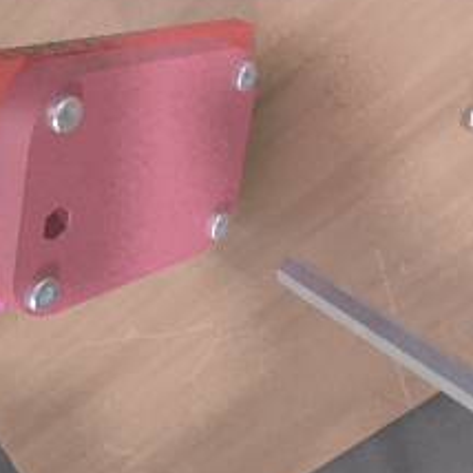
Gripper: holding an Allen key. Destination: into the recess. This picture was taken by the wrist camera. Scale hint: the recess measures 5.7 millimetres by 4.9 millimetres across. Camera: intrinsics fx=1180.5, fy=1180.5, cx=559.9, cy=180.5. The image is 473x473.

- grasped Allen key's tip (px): [288, 268]
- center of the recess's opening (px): [57, 224]
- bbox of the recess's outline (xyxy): [44, 207, 70, 240]
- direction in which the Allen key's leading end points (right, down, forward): [-0.69, -0.30, 0.66]
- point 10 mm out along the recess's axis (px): [108, 246]
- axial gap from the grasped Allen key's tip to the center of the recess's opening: 0.0369 m
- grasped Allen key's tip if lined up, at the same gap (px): [255, 312]
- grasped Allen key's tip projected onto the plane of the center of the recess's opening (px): [93, 185]

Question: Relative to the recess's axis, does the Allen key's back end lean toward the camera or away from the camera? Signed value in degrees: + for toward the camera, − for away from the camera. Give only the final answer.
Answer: 24

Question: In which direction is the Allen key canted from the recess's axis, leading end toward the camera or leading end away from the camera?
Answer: away

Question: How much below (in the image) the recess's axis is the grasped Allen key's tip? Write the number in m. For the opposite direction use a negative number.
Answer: -0.0077

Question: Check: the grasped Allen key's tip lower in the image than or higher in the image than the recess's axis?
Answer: higher

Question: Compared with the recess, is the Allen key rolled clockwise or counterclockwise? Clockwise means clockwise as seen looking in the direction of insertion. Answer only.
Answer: counterclockwise

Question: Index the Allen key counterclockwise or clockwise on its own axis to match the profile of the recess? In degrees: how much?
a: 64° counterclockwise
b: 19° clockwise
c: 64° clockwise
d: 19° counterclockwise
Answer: b

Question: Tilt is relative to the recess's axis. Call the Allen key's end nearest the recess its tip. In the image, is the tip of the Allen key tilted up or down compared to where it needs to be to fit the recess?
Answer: up

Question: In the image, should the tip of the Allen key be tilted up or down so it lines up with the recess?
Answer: down
